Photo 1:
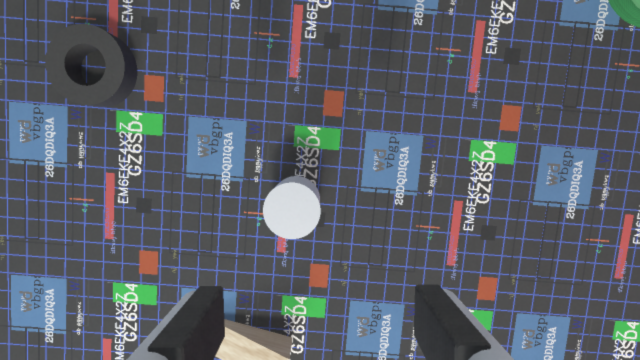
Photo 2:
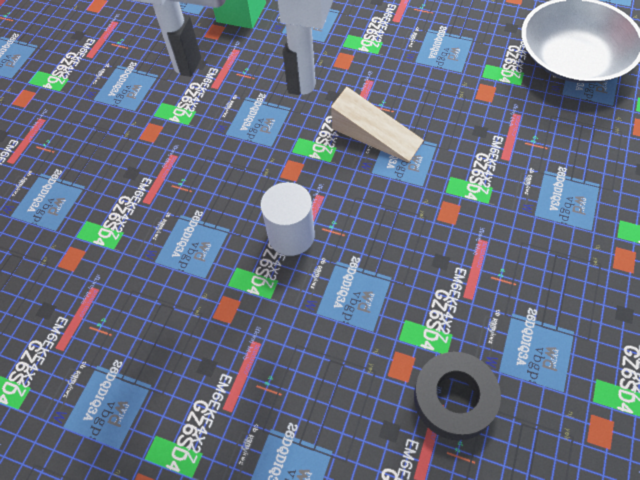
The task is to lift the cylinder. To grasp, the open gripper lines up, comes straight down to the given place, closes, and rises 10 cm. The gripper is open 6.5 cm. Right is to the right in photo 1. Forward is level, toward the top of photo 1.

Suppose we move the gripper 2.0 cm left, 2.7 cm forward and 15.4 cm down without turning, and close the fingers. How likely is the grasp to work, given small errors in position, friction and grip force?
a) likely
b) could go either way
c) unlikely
b

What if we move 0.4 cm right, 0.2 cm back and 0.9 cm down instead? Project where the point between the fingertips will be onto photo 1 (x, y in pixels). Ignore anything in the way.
[331, 303]

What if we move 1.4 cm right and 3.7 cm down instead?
[350, 271]

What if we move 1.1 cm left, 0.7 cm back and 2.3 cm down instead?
[292, 299]

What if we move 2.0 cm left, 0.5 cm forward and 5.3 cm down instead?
[278, 249]
